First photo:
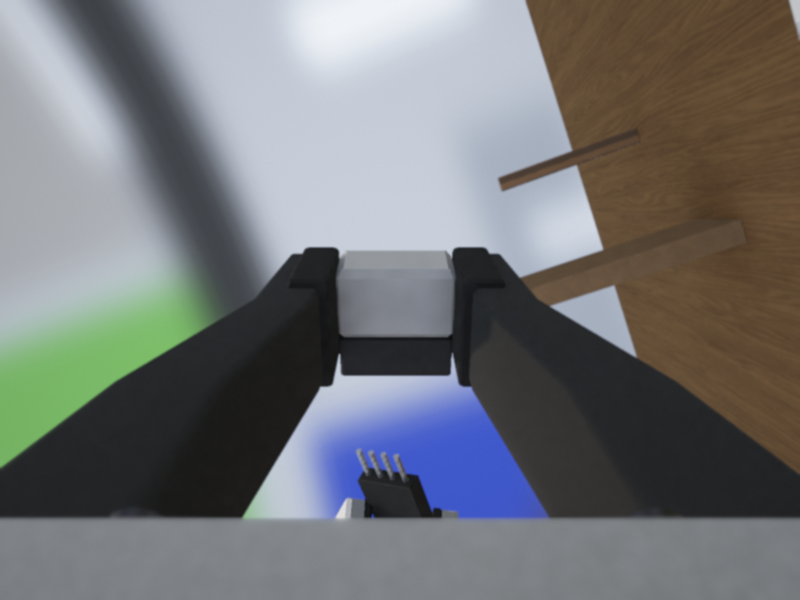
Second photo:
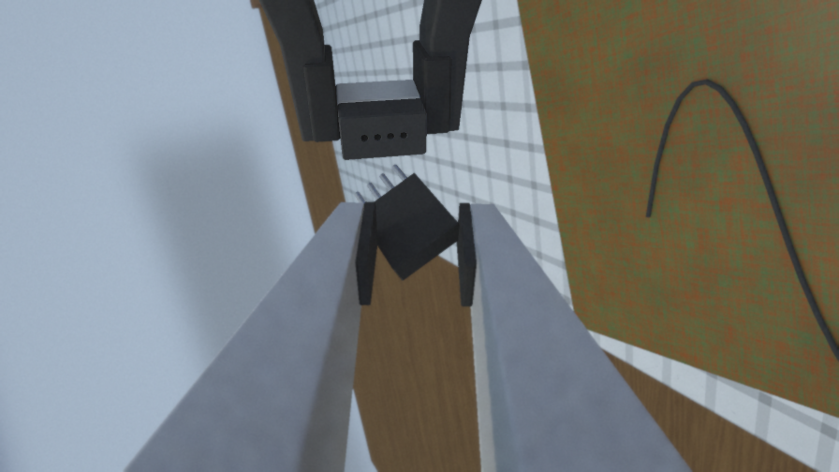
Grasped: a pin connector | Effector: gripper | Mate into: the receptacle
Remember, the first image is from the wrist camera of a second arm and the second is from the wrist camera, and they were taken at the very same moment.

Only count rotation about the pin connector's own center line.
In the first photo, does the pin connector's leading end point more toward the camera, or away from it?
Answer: Toward
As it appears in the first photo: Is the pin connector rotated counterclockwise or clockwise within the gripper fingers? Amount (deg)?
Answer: Clockwise, 26°
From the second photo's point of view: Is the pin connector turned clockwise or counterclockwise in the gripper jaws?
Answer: Counterclockwise
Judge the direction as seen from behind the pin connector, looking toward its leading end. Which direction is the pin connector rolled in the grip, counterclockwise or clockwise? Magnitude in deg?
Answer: Counterclockwise, 26°
